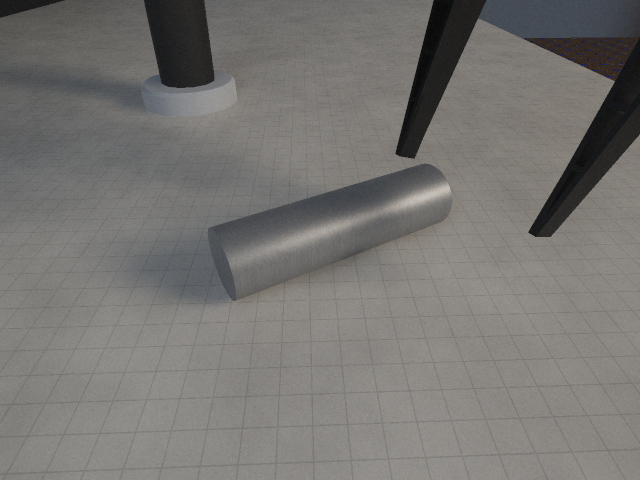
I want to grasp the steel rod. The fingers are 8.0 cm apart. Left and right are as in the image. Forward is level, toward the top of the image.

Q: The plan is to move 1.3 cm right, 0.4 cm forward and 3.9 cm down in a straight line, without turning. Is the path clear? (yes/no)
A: no
